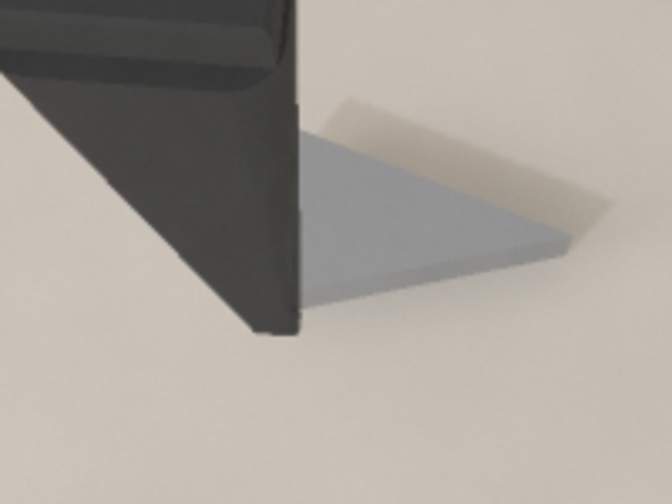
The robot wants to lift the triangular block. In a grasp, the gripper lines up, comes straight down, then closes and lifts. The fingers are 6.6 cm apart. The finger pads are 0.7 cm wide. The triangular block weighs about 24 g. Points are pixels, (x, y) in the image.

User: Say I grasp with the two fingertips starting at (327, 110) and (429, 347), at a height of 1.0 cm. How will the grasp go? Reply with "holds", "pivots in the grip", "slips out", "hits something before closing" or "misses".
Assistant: slips out
